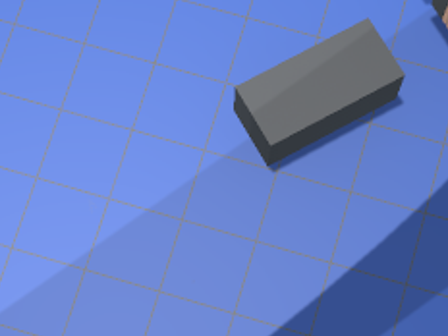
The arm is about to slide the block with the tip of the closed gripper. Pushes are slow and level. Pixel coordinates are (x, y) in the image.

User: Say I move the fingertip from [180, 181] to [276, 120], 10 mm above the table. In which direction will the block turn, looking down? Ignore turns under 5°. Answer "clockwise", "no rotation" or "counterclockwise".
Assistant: no rotation
